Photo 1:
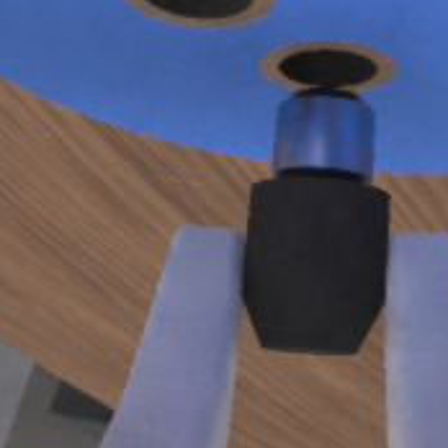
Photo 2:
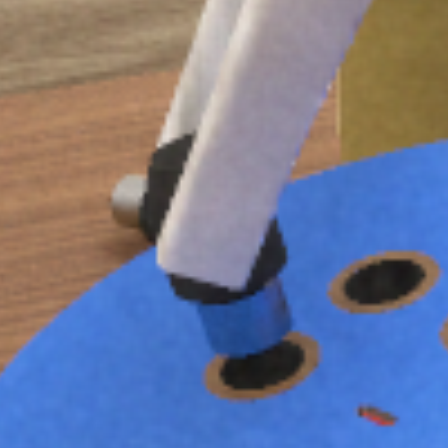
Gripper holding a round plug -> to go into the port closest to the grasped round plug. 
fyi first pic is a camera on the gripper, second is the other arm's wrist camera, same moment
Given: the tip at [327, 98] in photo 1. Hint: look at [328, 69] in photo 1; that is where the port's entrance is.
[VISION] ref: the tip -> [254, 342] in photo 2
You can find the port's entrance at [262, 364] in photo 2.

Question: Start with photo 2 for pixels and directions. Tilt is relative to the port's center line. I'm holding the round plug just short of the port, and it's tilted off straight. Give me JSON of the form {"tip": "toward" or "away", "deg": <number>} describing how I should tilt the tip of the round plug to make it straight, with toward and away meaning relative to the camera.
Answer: {"tip": "away", "deg": 2}
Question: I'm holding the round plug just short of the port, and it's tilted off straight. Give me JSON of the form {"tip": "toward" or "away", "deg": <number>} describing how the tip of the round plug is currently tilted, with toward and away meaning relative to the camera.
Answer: {"tip": "toward", "deg": 2}
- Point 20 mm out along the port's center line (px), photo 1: [323, 203]
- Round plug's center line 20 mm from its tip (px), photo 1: [317, 236]
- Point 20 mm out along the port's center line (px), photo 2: [231, 262]
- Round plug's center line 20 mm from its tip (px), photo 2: [218, 238]
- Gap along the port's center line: 4.5 mm
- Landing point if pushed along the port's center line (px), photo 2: [261, 365]
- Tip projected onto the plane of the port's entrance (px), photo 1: [328, 69]
